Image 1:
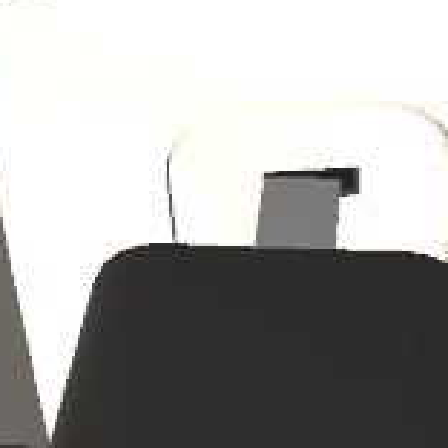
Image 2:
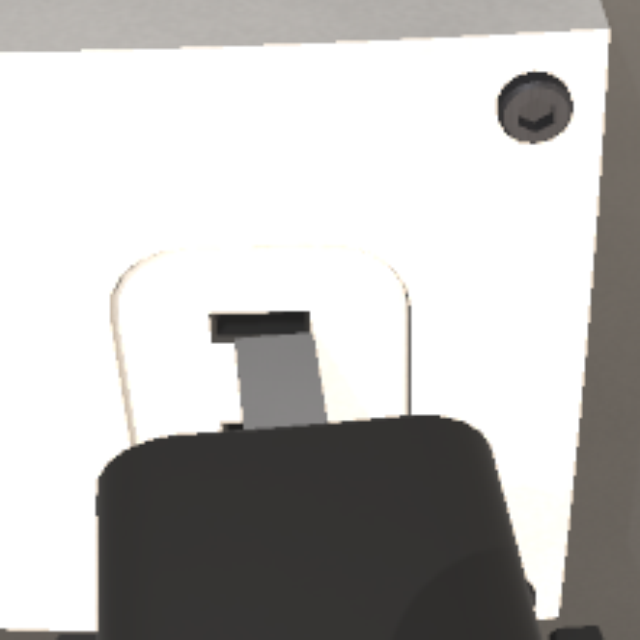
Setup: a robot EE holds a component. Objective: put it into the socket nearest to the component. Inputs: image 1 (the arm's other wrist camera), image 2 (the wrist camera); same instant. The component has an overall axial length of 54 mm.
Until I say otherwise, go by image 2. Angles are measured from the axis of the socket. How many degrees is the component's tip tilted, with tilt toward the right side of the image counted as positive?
-6°

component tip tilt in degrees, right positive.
-6

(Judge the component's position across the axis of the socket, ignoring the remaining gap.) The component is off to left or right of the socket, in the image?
Right

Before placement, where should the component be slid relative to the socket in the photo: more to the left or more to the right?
It should be slid more to the left.

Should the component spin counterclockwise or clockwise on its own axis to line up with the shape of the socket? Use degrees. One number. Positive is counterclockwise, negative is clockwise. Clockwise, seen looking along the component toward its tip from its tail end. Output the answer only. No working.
1
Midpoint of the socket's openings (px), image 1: (314, 238)
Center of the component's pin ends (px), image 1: (303, 238)
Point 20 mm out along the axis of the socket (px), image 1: (323, 414)
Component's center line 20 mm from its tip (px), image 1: (284, 411)
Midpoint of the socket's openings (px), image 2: (265, 382)
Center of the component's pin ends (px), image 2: (276, 392)
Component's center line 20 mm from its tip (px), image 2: (300, 581)
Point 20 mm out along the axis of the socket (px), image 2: (259, 567)
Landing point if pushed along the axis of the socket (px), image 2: (276, 387)
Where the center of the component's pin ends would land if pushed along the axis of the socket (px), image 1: (303, 233)

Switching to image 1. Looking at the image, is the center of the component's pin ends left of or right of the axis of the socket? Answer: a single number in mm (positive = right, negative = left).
-0.9

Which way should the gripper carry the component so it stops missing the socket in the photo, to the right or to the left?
It should carry it to the right.
